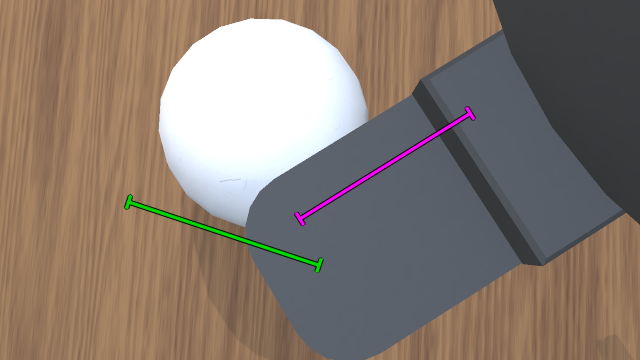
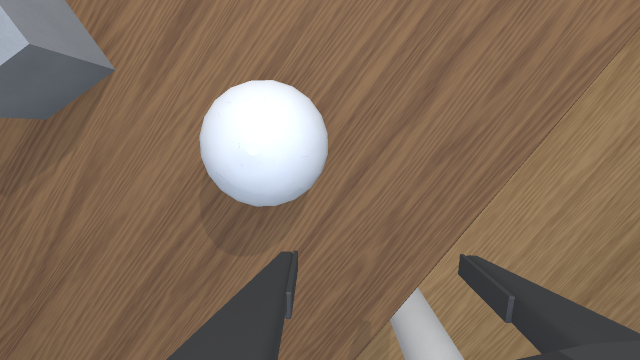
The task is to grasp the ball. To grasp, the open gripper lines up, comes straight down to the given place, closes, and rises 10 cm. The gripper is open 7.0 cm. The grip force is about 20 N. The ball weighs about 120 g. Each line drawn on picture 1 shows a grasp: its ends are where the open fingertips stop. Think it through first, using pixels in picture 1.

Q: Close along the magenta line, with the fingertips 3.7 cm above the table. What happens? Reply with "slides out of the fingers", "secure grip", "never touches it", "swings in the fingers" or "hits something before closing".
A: Open fingertips: (299, 218) and (470, 113)
Way in: a finger hits the ball at (289, 204).
Answer: hits something before closing
